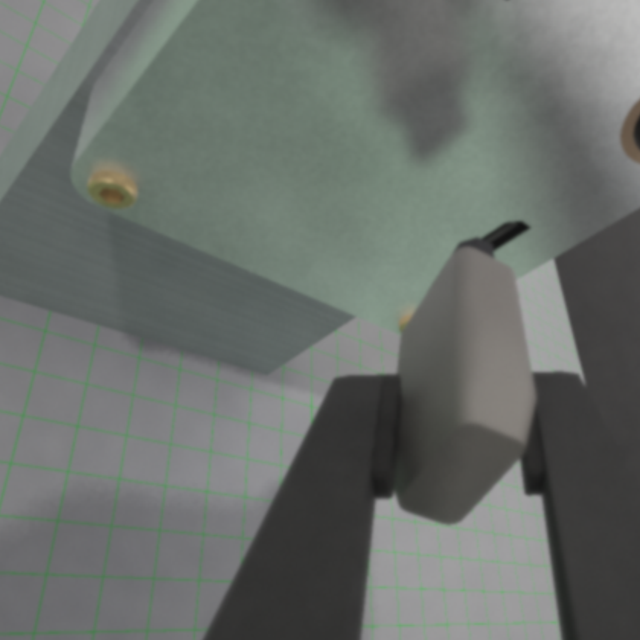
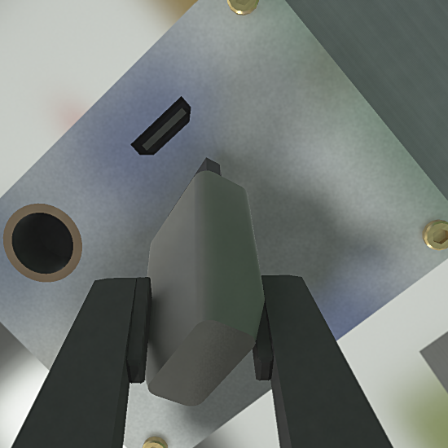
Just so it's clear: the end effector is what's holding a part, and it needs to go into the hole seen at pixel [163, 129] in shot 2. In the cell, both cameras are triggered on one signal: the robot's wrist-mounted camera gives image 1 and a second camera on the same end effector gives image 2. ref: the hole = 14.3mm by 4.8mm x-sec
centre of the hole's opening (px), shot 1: (491, 242)
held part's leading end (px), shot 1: (455, 273)
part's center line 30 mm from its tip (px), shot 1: (458, 410)
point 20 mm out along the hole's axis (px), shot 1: (510, 337)
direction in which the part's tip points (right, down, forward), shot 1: [-0.03, -0.60, 0.80]
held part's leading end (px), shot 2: (197, 192)
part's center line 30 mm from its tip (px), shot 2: (198, 309)
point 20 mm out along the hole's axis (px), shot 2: (142, 133)
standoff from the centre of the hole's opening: 13.7 mm
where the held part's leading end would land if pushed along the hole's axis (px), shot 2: (204, 182)
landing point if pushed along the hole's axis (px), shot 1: (445, 205)
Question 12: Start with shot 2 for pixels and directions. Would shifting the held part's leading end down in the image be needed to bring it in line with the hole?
no
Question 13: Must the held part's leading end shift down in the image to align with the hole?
no
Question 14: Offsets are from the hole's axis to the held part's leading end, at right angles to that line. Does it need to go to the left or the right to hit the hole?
left
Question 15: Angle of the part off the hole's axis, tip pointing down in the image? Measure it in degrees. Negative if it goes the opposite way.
-23
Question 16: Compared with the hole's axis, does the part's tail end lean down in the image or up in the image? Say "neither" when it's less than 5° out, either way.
down
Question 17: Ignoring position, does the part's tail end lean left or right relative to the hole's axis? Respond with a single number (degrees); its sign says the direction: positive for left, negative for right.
-6
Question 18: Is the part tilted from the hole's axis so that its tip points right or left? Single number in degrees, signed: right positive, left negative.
-6
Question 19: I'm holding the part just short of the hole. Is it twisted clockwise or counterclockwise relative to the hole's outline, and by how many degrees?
Counterclockwise, 17 degrees.
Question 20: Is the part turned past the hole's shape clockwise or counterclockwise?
counterclockwise
